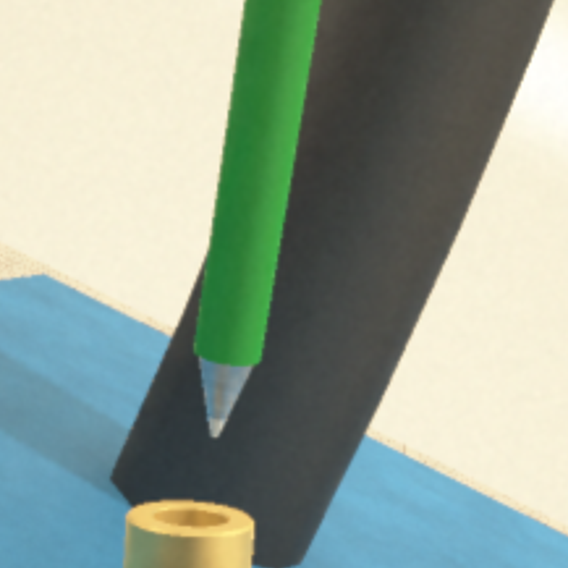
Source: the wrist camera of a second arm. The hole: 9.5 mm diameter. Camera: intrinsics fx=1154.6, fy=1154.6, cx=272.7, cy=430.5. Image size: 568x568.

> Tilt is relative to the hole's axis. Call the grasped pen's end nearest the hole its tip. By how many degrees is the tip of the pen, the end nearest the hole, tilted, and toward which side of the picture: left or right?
4° to the left
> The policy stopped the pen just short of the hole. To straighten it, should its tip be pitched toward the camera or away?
Its tip should be pitched toward the camera.
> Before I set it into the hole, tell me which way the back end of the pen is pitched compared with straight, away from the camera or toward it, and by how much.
Toward the camera by 11°
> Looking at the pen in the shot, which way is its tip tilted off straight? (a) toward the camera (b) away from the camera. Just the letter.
b
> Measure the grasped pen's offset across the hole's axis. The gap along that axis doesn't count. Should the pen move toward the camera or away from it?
toward
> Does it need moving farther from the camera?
No.
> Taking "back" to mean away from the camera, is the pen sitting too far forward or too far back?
too far back
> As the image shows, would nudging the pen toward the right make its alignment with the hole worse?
Yes
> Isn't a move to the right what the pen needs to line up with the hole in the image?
No
